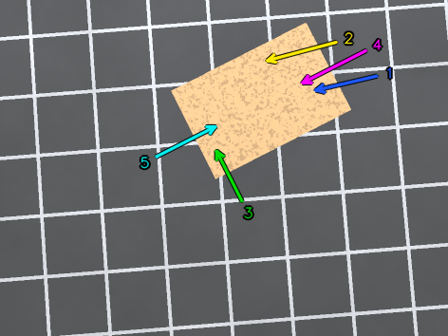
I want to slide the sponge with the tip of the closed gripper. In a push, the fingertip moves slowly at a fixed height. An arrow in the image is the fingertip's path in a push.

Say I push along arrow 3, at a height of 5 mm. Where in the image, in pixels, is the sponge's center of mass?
(260, 102)

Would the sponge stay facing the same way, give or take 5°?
No
